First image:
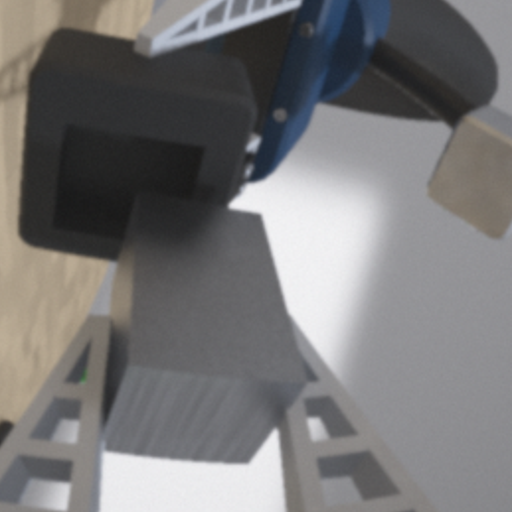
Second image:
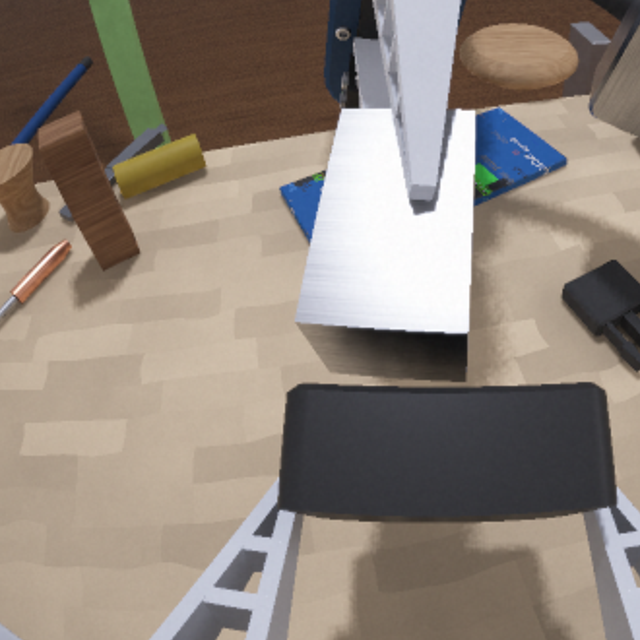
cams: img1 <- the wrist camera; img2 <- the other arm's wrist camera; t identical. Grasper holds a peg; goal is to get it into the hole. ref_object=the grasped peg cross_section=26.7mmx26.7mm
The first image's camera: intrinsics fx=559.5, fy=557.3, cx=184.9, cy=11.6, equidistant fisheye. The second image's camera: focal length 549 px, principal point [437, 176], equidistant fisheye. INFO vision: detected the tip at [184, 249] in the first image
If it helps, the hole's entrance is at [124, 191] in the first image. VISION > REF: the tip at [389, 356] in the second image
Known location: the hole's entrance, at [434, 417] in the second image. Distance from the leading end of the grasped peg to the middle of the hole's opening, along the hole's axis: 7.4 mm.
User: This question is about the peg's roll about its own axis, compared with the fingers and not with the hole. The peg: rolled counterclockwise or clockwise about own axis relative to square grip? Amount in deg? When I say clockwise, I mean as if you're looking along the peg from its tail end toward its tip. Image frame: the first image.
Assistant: 14 deg clockwise

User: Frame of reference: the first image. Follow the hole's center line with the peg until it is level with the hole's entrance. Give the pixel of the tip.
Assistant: [183, 227]

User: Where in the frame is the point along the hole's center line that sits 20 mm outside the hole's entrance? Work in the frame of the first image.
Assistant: [117, 253]

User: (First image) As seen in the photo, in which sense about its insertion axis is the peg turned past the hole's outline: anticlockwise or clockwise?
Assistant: clockwise

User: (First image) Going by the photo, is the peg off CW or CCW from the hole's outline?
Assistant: It's off 4° CW.

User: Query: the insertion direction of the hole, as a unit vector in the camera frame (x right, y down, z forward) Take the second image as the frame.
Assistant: [0.01, 0.80, -0.61]

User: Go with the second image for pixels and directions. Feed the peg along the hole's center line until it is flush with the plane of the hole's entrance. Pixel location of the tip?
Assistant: [387, 398]

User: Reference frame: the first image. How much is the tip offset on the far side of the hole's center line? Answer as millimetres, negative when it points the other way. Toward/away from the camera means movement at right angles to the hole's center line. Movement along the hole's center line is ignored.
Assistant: 10

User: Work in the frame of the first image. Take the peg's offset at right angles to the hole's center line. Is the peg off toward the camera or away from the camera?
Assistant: away from the camera

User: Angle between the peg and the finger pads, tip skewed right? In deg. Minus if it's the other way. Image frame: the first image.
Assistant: -1

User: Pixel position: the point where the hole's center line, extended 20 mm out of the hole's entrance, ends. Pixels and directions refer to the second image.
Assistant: [434, 322]

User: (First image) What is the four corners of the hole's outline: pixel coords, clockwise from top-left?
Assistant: [64, 122], [205, 146], [177, 248], [52, 227]

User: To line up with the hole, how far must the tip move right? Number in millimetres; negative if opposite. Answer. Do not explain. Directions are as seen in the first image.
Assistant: -13

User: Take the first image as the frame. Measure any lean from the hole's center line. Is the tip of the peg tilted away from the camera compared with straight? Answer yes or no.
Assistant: yes

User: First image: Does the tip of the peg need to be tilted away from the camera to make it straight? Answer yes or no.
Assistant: no
